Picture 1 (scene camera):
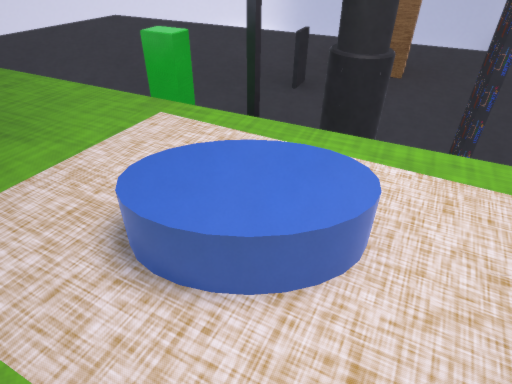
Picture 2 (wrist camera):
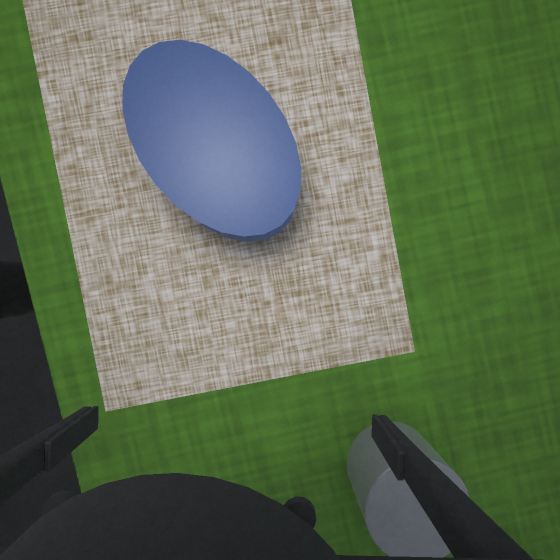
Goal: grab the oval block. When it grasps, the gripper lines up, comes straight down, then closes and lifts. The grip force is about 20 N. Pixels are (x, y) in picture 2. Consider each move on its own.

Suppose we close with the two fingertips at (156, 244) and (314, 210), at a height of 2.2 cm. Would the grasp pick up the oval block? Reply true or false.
false

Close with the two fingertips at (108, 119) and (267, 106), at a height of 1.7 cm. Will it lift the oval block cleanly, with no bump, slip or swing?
No
